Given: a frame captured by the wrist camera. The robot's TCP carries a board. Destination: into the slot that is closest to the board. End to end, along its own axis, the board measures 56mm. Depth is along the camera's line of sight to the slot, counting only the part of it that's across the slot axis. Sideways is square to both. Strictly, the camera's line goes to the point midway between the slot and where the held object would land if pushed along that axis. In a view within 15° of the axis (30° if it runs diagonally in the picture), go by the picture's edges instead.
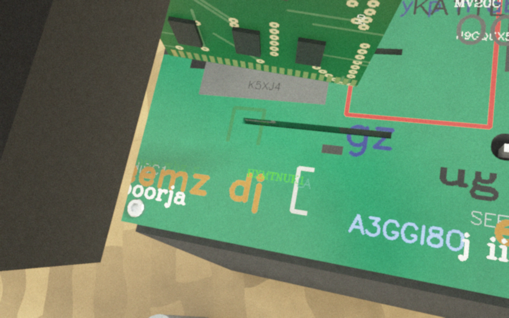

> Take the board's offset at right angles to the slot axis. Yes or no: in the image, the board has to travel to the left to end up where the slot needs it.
No
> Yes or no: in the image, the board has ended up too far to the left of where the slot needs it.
Yes
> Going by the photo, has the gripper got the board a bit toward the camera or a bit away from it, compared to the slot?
A bit away from the camera, 8 mm.
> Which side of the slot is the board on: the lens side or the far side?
the far side
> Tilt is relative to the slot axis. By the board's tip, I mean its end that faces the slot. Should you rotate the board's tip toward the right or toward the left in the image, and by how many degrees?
Toward the right, 11°
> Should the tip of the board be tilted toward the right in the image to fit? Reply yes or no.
yes
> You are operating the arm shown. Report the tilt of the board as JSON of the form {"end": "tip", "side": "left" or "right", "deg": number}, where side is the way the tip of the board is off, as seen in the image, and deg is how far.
{"end": "tip", "side": "left", "deg": 11}
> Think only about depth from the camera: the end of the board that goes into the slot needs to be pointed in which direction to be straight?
Toward the camera
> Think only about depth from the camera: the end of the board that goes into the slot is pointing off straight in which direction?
Away from the camera
